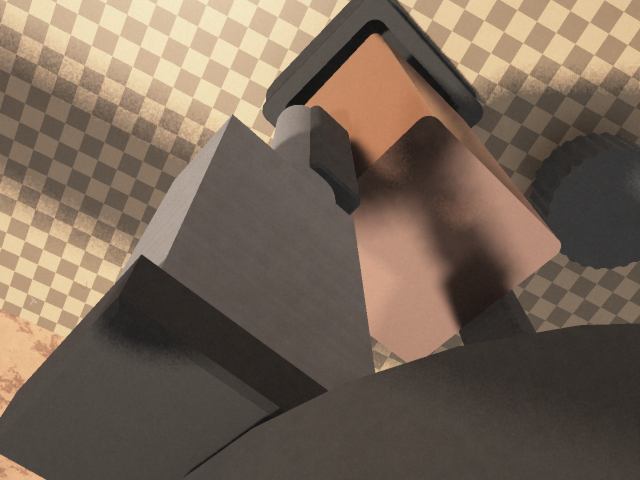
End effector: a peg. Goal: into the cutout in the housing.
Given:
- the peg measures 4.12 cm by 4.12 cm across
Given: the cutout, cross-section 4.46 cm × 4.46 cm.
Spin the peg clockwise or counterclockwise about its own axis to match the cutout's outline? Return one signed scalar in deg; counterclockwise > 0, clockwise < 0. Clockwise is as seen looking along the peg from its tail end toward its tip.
-1.6
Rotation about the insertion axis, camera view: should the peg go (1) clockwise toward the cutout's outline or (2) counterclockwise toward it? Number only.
1
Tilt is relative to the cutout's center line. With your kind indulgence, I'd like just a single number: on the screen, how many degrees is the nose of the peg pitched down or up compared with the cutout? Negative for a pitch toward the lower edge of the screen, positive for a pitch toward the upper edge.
+6.0°
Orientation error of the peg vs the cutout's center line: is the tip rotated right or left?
left
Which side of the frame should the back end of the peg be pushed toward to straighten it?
Left
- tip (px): (374, 129)
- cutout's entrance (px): (371, 111)
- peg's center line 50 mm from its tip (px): (400, 202)
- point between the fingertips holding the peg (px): (398, 216)
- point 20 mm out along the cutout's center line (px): (373, 125)
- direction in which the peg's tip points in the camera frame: [-0.05, -0.49, 0.87]
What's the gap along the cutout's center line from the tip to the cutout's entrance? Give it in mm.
Hard to tell when looking along the axis: about 13 to 35 mm. A side view would settle it.
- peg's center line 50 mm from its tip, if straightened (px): (380, 180)
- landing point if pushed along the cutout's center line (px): (371, 112)
